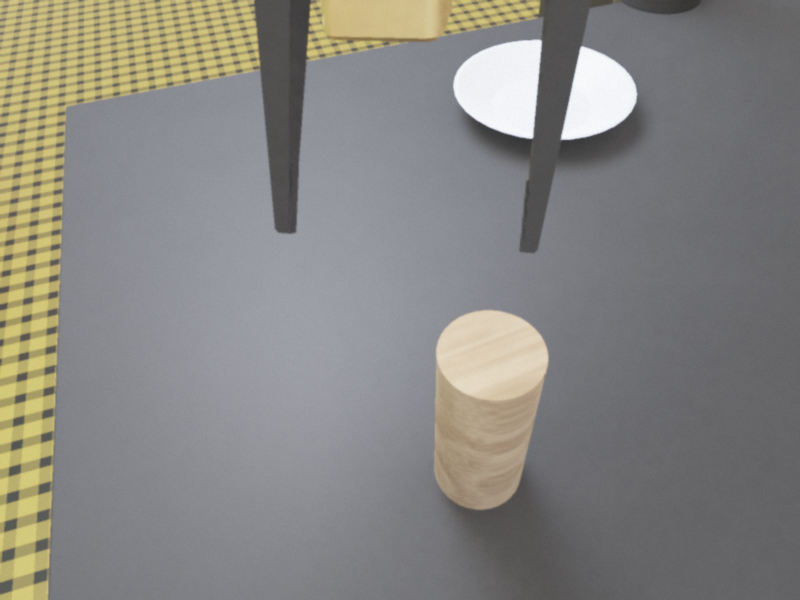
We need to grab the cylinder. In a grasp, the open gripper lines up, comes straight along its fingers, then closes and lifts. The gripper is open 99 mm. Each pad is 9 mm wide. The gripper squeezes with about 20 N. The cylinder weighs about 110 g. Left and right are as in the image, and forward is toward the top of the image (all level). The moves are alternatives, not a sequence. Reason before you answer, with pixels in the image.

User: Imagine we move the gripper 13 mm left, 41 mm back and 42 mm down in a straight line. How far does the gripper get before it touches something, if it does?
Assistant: Path of the gripper's tip: (404, 242) to (377, 376)
Height above the table: 137 mm to 95 mm
After 40 mm, a finger hits the cylinder at (500, 339).
Answer: About 40 mm

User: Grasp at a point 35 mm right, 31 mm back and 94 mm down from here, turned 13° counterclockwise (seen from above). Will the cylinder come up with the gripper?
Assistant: Open fingertips: (381, 423) and (573, 406)
Their height above the table: 43 mm
Way in: clear.
The fingers overlap it by 29 mm from their tips.
Width at the pads: 45 mm
Once gripped, the pads press on it about 15° from head-on.
Weight: about 110 g
Center of mass: (483, 417)
The pads can hold that.
Answer: Yes
